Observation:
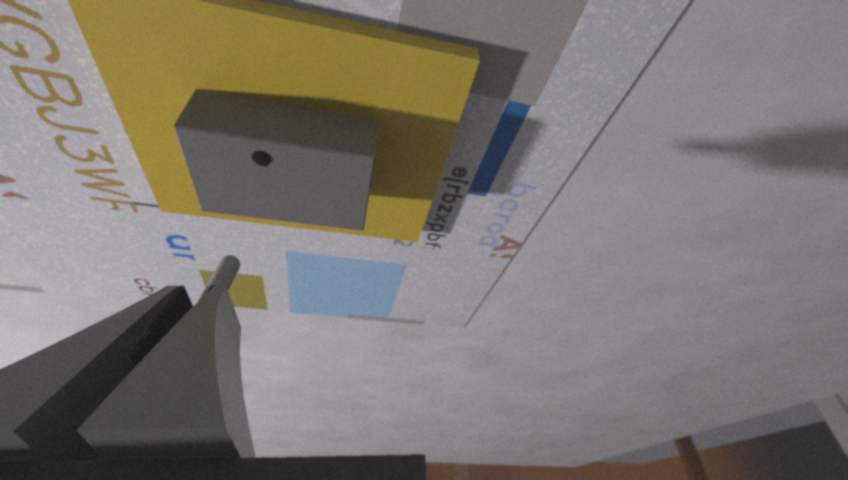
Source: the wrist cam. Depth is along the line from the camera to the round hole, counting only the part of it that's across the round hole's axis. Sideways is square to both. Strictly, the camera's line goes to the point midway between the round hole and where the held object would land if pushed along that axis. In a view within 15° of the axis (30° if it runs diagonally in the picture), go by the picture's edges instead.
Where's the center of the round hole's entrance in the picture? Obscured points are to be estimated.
(262, 158)

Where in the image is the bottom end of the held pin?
(233, 257)

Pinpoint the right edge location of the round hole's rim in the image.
(273, 162)

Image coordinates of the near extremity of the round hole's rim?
(264, 151)

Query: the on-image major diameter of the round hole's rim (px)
23

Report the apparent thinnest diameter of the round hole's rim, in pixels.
15

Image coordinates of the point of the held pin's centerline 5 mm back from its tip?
(227, 269)

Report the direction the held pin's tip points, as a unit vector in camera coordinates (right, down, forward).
[0.10, -0.76, 0.64]

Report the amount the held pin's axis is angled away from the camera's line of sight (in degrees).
59

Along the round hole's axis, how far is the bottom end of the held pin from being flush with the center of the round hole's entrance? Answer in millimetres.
45 mm

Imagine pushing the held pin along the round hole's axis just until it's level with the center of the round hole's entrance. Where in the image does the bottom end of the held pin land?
(265, 165)

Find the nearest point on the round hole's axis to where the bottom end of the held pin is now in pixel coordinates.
(229, 251)

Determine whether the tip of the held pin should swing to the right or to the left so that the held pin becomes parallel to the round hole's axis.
Left

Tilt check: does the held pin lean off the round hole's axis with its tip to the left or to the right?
Right

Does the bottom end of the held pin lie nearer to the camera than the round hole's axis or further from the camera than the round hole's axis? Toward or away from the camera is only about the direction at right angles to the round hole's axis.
Further
